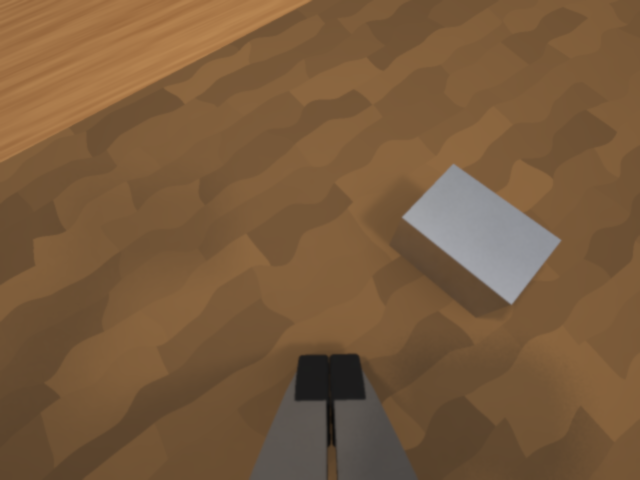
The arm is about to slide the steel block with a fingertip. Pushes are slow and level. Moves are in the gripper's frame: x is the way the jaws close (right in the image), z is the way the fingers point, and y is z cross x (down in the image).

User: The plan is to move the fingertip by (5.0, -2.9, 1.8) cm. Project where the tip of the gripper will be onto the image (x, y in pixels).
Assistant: (474, 261)

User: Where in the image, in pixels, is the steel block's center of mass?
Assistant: (464, 243)

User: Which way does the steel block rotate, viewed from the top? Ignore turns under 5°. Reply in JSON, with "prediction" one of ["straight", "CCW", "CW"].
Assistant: {"prediction": "CCW"}
